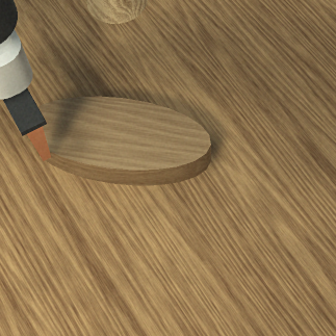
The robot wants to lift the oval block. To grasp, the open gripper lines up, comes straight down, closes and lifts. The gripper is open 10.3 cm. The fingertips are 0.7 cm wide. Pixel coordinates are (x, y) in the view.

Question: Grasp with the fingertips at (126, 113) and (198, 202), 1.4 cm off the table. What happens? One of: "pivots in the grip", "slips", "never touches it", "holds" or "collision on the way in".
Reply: collision on the way in
